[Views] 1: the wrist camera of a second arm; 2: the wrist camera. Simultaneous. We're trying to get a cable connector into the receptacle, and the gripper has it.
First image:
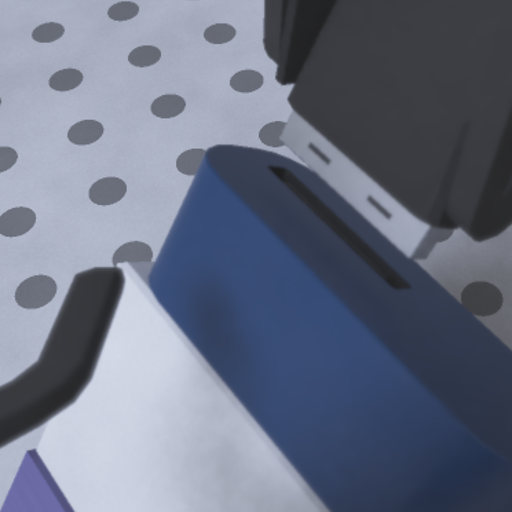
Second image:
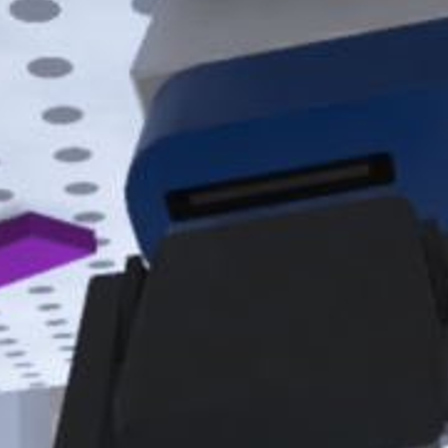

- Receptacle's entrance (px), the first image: [336, 224]
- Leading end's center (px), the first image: [348, 196]
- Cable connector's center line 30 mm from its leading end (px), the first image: [447, 26]
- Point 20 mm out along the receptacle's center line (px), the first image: [396, 121]
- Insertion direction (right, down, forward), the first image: [-0.49, 0.76, 0.43]
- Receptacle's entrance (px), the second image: [279, 187]
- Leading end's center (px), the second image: [286, 219]
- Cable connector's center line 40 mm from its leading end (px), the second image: [281, 411]
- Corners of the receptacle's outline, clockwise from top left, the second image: [161, 191], [391, 150], [397, 183], [171, 223]
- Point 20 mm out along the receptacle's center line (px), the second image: [276, 262]
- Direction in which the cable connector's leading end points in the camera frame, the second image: [0.00, -0.42, 0.91]
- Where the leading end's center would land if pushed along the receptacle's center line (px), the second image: [287, 198]
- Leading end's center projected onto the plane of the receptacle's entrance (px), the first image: [331, 226]
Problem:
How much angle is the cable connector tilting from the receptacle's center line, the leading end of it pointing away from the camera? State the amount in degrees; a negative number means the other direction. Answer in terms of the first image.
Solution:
0
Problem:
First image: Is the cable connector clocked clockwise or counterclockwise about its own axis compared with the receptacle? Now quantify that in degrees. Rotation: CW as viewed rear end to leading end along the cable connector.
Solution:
0°
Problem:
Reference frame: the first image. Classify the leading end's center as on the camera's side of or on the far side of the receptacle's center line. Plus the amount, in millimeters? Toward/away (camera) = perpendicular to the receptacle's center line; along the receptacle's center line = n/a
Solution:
Camera's side, 2.2 mm
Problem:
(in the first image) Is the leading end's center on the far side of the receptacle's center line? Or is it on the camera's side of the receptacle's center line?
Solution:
Camera's side
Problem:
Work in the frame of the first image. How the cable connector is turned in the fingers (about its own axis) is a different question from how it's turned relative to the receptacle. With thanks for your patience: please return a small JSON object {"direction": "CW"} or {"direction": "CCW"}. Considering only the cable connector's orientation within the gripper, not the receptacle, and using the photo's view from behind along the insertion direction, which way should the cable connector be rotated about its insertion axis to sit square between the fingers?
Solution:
{"direction": "CW"}
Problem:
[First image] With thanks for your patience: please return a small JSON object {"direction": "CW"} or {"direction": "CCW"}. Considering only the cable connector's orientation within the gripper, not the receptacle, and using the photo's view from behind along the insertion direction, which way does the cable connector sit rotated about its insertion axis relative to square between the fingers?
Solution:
{"direction": "CCW"}
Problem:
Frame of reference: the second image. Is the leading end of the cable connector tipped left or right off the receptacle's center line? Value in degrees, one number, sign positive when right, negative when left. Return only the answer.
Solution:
0
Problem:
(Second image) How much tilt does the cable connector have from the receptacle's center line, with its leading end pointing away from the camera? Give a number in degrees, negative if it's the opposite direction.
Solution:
0
